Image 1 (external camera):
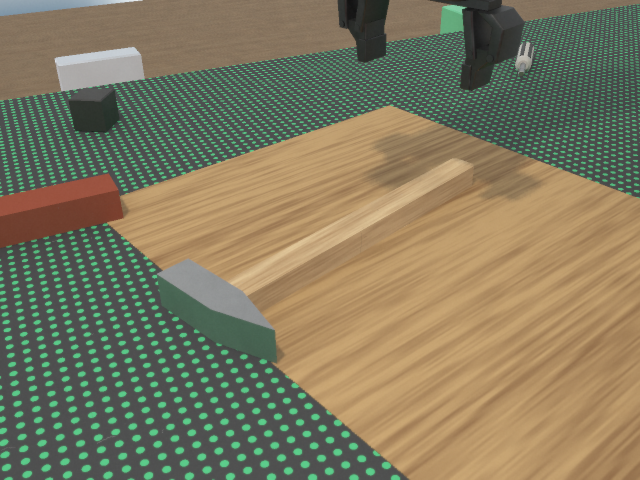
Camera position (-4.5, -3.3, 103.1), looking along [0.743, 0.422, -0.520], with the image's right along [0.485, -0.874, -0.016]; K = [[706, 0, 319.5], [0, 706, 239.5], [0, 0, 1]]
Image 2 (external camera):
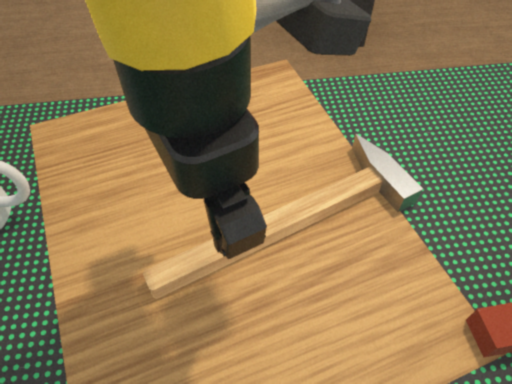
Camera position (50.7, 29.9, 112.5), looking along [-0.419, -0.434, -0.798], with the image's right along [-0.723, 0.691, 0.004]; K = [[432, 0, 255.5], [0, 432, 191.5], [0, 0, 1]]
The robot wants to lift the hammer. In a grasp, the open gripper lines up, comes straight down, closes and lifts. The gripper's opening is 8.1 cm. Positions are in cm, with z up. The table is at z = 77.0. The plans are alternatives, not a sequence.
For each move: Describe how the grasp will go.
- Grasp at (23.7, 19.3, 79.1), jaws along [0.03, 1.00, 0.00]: It slips out as the fingers close.
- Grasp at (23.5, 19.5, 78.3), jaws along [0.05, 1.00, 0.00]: It's held firmly, and lifts cleanly.
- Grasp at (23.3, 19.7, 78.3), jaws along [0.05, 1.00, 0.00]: It's held firmly, and lifts cleanly.
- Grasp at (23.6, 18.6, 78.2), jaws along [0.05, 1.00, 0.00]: It's held firmly, and lifts cleanly.
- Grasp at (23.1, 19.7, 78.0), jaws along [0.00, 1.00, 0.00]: It's held firmly, and lifts cleanly.
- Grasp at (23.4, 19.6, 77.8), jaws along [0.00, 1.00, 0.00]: It's held firmly, and lifts cleanly.
